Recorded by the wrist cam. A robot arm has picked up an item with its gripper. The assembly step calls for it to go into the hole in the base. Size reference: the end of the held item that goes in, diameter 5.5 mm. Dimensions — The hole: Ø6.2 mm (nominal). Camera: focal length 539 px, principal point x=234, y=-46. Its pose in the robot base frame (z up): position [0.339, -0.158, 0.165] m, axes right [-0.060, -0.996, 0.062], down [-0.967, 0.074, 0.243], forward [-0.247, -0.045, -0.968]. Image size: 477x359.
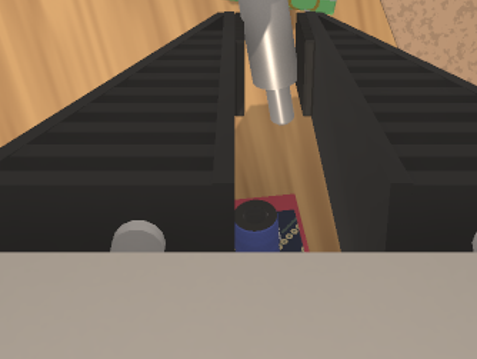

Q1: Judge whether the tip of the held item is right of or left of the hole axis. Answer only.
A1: right
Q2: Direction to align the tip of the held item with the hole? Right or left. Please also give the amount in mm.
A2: left, 8.0 mm
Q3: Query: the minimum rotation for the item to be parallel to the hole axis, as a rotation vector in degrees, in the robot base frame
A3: [0, 0, -6]
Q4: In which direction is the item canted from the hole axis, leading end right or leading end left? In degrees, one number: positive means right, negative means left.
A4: 6
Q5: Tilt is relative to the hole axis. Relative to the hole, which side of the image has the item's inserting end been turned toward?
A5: Right
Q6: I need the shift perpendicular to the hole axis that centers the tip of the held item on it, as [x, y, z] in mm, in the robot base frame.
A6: [0.0, 7.6, -4.2]
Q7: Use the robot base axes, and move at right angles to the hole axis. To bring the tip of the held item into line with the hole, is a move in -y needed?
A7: no
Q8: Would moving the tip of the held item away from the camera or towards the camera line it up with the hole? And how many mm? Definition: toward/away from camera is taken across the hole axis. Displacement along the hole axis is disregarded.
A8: away, 3.6 mm
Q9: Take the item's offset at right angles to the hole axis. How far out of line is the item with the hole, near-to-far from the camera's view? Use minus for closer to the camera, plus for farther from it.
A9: -3.6 mm
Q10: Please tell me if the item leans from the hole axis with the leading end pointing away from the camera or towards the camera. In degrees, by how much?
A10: away, 1°
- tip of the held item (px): x=283, y=120
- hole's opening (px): x=255, y=215
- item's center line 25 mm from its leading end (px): x=266, y=20
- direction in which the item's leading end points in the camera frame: [0.17, 0.95, 0.25]
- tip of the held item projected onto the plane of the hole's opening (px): x=287, y=224
